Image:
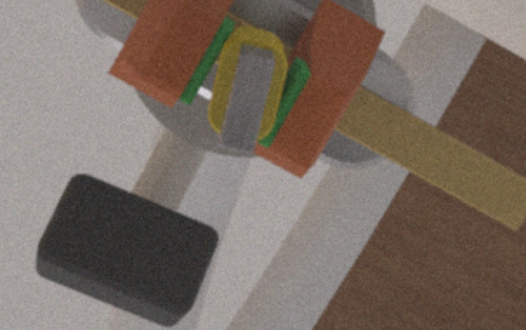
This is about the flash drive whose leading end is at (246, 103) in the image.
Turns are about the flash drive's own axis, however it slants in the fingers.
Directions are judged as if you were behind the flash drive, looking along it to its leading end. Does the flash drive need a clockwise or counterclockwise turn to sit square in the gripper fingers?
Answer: counterclockwise

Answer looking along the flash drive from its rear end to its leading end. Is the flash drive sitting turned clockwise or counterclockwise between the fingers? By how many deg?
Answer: clockwise, 16°
